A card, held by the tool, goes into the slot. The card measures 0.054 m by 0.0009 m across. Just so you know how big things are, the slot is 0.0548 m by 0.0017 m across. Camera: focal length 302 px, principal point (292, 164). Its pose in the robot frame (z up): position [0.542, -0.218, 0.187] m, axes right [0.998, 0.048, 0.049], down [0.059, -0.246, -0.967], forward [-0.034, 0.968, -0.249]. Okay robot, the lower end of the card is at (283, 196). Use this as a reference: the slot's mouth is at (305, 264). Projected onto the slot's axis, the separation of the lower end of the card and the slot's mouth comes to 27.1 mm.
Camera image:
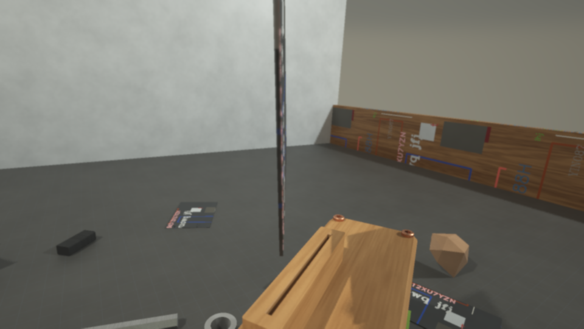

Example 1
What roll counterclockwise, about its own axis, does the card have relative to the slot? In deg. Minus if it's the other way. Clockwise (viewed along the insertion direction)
25
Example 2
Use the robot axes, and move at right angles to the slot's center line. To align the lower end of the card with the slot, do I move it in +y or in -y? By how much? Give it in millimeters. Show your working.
Move right ≈ 8.9 mm, along [1.00, 0.01, 0.00]
Move away from the camera ≈ 3.6 mm, along [-0.01, 1.00, 0.00]
y: 8.9 × 0.01 + 3.6 × 1.0 = 3.7 mm
Answer: +y, 3.7 mm
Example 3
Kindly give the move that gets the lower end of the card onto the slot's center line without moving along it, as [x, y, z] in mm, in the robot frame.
[8.9, 3.7, 0.0]
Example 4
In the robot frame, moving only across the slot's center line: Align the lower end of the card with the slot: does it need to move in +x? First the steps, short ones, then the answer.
Move right ≈ 8.9 mm, along [1.00, 0.01, 0.00]
Move away from the camera ≈ 3.6 mm, along [-0.01, 1.00, 0.00]
x: 8.9 × 1.0 + 3.6 × -0.01 = 8.9 mm
Answer: Yes
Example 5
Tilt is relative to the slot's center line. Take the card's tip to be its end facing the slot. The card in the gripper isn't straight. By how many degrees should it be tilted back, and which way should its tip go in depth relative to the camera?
13°, tip toward the camera
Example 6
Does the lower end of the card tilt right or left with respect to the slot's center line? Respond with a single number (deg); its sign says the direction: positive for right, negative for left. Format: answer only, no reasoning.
2
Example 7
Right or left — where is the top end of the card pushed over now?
It is pushed over to the left.
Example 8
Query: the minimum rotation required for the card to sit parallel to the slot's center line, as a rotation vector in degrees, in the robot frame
[-13, 2, 0]
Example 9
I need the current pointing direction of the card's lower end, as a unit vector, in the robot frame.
[0.04, 0.23, -0.97]
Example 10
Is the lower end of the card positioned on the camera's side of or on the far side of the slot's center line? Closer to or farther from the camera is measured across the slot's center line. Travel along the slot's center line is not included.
Camera's side
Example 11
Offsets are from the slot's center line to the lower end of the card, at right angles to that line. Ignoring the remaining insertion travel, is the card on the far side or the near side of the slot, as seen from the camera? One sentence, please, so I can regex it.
It is on the near side.
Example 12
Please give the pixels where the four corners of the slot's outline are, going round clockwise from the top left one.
(327, 233), (331, 234), (272, 313), (267, 311)
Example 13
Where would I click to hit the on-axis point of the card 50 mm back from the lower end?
(281, 28)
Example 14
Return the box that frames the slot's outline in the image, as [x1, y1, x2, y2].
[267, 233, 331, 313]
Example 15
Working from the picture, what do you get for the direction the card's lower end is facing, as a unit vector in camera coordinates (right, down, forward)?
[0.00, 0.89, 0.46]
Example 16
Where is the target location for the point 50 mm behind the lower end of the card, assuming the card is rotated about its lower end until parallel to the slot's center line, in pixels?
(291, 31)
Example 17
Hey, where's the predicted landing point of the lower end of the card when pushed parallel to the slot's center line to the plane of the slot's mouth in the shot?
(280, 269)
